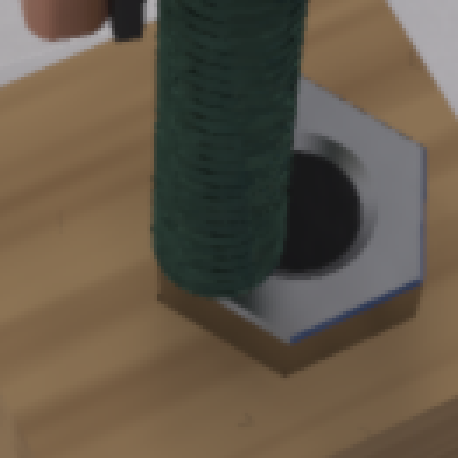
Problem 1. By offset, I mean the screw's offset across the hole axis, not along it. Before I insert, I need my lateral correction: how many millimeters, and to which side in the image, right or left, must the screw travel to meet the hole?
5.4 mm, right
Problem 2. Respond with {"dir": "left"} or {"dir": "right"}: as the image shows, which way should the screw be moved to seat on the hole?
{"dir": "right"}
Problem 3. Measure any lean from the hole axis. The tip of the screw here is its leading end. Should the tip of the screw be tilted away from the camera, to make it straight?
Yes
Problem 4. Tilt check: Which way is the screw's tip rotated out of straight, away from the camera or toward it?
The tip is rotated 3° toward the camera.
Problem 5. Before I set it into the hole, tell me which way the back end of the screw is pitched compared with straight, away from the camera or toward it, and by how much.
Away from the camera by 3°
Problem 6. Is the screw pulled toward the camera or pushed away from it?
pulled
